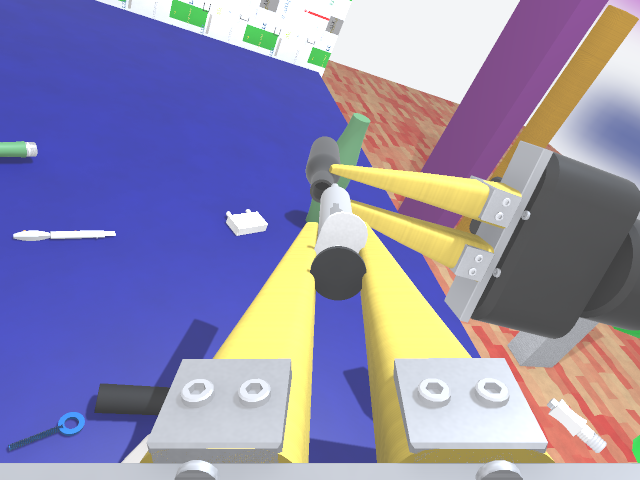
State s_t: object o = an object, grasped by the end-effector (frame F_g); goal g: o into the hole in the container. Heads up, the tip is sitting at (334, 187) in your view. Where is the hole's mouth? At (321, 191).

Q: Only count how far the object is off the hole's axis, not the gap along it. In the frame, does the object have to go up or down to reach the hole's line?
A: It has to go down in the frame.
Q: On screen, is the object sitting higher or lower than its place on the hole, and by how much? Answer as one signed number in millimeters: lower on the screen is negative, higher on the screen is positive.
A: +2.6 mm
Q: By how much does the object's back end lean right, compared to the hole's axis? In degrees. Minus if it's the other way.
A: 0
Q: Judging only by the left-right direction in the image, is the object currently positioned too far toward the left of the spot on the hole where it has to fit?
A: No
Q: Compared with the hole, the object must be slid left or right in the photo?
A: Left
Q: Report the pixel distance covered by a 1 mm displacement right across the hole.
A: 2.2
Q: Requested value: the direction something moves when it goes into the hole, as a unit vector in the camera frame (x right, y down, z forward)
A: [0.01, -0.31, 0.95]
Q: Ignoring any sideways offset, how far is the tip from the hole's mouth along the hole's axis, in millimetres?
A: Can't tell exactly when looking along the axis: about 0 to 11 mm. A side view would settle it.
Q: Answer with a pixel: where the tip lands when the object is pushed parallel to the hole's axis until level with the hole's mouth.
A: (334, 185)
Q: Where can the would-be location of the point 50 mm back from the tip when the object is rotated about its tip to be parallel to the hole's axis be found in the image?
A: (336, 219)
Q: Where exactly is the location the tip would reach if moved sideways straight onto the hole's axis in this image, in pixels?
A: (321, 193)
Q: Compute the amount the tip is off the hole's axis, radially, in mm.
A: 6.3 mm
